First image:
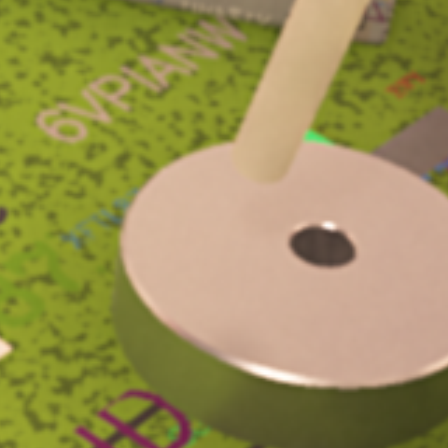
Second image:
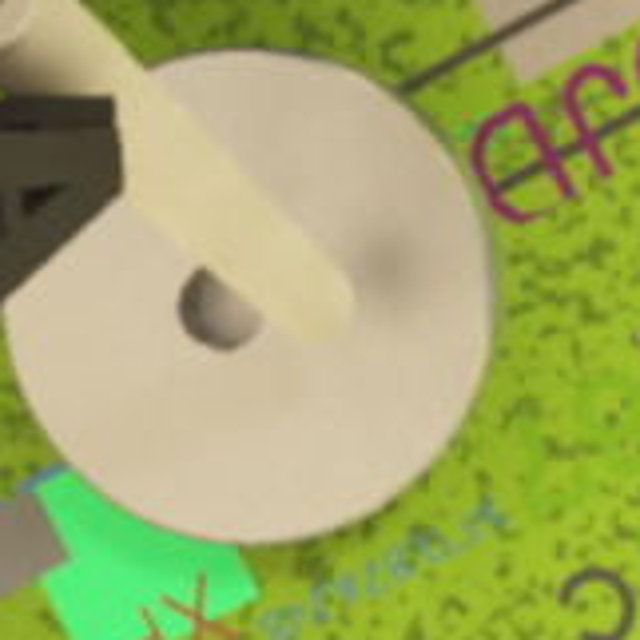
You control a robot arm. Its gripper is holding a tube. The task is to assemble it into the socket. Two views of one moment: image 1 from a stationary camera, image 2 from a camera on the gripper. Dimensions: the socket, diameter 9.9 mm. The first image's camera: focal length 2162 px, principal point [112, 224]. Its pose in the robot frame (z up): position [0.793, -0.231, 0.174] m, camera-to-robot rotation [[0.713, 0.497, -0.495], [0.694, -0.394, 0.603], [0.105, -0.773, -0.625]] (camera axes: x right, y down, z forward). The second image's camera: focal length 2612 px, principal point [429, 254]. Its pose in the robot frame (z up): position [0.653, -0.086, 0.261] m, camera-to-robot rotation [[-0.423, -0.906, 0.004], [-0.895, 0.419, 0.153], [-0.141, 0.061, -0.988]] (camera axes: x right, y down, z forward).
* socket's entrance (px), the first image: [323, 245]
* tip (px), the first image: [260, 159]
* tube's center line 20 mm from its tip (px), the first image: [302, 67]
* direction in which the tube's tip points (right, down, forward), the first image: [-0.22, 0.58, 0.78]
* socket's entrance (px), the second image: [220, 306]
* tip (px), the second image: [313, 302]
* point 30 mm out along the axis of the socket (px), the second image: [154, 330]
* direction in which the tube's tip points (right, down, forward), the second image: [0.16, 0.21, 0.96]
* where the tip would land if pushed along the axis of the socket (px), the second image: [347, 288]
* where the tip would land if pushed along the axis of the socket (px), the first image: [239, 269]
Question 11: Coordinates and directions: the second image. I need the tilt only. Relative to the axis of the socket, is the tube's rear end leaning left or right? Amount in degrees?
2° left
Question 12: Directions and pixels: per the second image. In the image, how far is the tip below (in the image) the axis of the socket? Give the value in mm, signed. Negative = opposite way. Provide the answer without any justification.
-2.2
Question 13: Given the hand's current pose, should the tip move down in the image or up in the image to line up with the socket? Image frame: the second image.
down
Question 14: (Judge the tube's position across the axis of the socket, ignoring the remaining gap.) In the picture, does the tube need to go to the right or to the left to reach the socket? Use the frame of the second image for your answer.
It needs to go to the left.
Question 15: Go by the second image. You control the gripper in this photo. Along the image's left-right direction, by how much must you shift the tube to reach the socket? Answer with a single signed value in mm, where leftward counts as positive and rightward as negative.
+14.4 mm
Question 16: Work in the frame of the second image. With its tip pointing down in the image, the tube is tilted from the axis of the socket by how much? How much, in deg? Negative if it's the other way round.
16
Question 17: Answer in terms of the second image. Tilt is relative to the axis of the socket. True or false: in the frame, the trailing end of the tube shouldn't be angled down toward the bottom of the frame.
False
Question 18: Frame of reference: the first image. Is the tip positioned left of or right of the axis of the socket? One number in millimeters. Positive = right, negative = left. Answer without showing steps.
-11.2
